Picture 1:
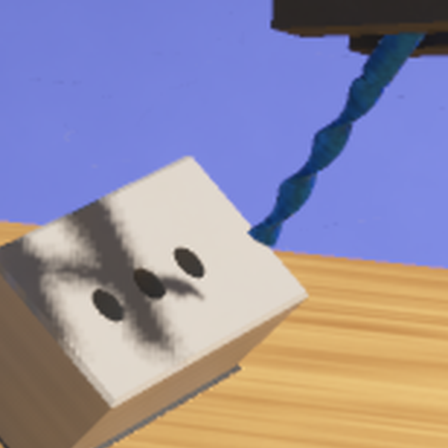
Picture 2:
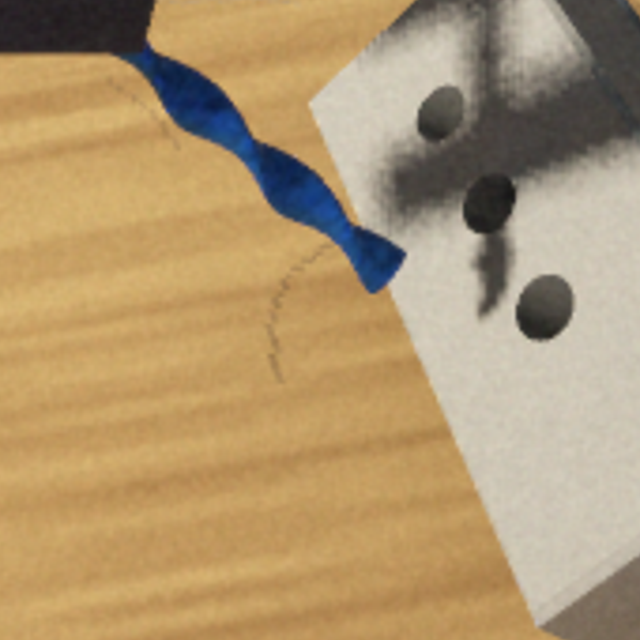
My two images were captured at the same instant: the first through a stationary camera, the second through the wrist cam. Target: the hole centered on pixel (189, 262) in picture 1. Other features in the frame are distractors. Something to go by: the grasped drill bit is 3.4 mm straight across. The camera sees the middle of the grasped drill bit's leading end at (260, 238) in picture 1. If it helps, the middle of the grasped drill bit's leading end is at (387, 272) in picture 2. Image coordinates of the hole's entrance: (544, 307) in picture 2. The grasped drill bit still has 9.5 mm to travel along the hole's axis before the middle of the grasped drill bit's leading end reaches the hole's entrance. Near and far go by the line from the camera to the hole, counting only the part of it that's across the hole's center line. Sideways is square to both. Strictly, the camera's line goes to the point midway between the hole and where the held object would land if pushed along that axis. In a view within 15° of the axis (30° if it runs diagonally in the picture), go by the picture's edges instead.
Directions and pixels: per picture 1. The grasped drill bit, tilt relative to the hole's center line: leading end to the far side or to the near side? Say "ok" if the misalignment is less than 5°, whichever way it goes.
Far side
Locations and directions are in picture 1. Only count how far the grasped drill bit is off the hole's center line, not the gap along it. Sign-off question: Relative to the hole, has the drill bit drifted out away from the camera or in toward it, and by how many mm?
In toward the camera, 1.8 mm
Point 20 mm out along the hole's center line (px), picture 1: (304, 149)
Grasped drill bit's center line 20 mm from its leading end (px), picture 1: (344, 120)
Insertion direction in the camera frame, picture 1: [-0.59, 0.63, 0.51]
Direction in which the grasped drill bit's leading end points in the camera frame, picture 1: [-0.40, 0.64, 0.66]
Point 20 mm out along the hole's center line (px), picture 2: (313, 179)
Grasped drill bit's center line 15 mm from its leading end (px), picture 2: (217, 122)
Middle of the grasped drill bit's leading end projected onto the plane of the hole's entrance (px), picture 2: (492, 329)
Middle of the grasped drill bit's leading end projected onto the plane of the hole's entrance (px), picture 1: (206, 291)
